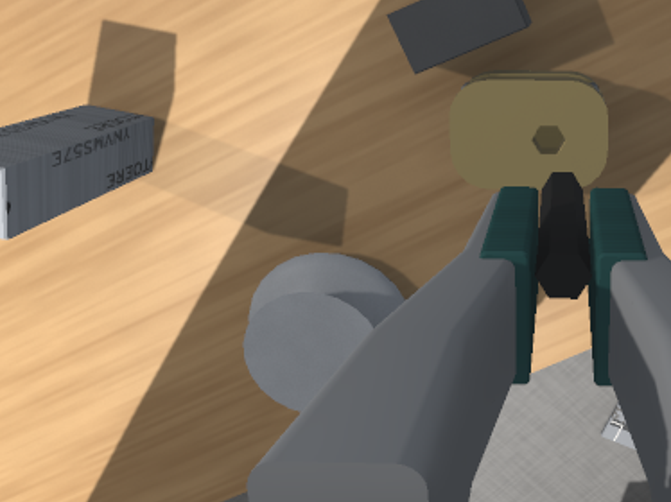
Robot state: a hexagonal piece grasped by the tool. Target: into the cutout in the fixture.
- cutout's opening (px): (548,140)
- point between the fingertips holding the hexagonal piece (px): (563,241)
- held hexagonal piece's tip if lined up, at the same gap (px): (544,182)
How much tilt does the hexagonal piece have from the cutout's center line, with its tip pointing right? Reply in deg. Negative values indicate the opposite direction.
-1
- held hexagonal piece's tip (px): (562,189)
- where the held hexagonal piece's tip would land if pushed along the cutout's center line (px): (563,145)
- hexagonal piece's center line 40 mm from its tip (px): (563,256)
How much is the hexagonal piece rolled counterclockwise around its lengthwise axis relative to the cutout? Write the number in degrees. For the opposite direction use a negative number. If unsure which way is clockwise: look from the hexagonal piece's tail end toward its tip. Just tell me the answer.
0
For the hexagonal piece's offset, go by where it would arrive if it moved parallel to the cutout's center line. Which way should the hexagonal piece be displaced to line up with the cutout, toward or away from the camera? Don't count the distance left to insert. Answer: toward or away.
toward
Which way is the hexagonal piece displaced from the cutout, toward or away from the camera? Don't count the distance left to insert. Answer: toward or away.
away
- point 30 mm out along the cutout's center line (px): (545,167)
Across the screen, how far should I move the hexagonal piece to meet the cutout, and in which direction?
5.2 mm to the left
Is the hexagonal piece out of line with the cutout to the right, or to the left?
right
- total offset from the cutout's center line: 5.4 mm
